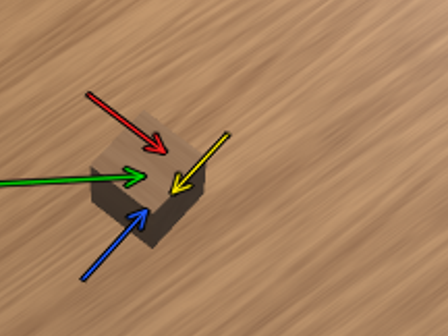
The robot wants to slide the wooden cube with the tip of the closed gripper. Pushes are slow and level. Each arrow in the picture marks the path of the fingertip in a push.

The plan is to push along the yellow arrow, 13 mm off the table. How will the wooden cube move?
It slides, and turns clockwise by about 35° (seen from above).
